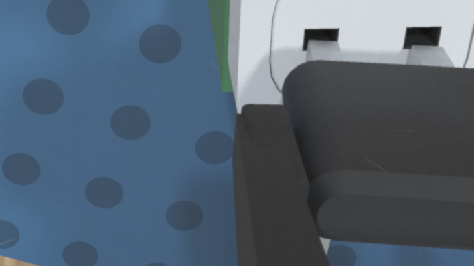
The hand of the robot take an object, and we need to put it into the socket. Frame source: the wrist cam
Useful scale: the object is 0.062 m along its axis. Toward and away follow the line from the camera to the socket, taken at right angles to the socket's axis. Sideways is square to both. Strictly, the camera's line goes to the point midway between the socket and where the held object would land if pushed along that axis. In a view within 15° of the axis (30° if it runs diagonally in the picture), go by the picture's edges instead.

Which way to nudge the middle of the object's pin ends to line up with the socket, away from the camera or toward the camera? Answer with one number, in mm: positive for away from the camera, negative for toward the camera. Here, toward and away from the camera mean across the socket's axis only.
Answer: -1

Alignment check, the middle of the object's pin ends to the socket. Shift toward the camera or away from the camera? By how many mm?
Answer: Toward, 1 mm

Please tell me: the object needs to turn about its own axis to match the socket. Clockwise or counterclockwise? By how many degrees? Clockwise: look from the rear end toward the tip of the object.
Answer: Counterclockwise, 2 degrees

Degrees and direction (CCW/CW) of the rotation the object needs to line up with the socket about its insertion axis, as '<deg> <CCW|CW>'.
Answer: 2 CCW

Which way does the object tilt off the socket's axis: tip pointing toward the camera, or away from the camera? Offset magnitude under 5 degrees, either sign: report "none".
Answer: none

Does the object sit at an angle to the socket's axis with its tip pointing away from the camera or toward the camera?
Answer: Away

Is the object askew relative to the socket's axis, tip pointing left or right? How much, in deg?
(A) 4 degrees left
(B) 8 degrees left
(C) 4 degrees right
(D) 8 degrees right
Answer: C

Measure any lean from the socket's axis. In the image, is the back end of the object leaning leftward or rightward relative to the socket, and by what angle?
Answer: Leftward, 4°

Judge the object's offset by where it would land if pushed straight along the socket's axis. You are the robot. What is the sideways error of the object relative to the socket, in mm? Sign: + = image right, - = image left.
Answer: -1 mm
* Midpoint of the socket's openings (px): (371, 38)
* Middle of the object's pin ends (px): (373, 51)
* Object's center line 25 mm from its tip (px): (395, 104)
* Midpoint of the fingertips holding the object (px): (405, 136)
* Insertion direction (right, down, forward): [0.03, -0.50, 0.86]
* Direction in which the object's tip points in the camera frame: [0.11, -0.50, 0.86]
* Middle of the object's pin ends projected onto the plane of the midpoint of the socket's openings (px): (370, 46)
